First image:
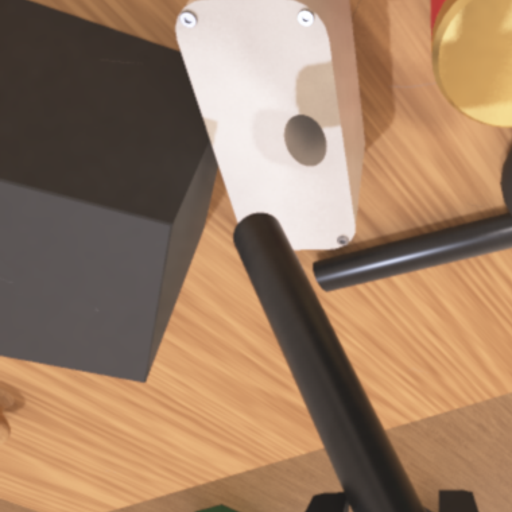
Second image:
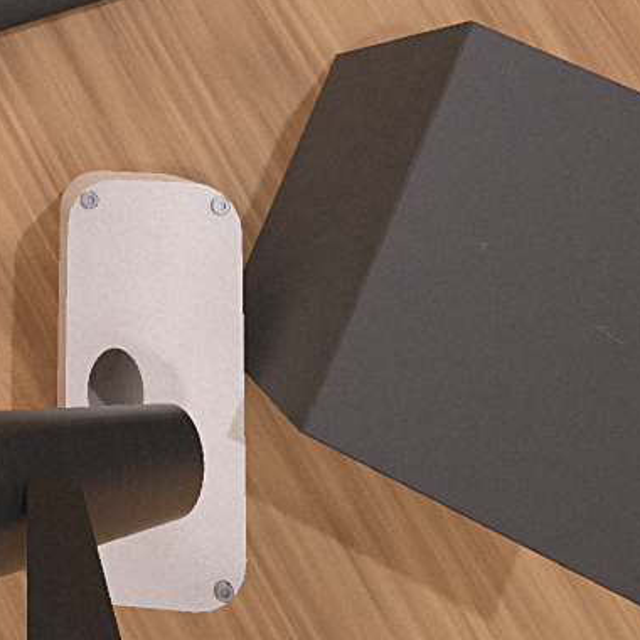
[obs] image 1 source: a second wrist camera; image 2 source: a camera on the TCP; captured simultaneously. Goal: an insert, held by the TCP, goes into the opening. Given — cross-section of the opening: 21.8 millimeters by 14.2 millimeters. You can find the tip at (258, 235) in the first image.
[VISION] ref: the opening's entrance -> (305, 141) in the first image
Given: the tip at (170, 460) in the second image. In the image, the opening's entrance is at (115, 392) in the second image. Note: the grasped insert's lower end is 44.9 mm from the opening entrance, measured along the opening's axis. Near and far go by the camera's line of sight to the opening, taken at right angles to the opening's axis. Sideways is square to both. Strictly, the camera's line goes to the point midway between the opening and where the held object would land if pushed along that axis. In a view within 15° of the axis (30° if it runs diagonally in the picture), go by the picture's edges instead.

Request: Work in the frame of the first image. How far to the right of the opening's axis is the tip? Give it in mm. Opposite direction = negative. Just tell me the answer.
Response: -7

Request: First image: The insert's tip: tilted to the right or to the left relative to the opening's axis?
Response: left

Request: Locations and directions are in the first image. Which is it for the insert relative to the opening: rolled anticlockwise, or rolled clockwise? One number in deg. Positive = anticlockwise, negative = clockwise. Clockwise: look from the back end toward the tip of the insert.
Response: 1
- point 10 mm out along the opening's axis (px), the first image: (301, 159)
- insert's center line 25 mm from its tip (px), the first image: (291, 306)
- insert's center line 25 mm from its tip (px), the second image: (122, 468)
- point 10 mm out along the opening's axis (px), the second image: (119, 404)
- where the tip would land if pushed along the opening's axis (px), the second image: (142, 396)
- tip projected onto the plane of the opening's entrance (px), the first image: (285, 140)

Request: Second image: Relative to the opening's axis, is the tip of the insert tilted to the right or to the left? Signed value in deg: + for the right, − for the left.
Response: 22
